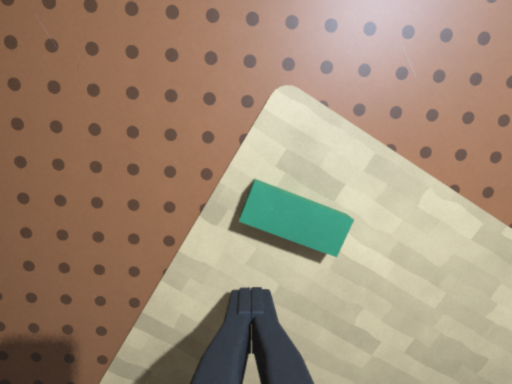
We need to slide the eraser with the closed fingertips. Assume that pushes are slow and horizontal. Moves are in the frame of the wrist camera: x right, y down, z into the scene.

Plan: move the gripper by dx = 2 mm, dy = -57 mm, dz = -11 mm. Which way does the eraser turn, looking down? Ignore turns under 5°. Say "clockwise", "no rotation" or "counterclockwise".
clockwise
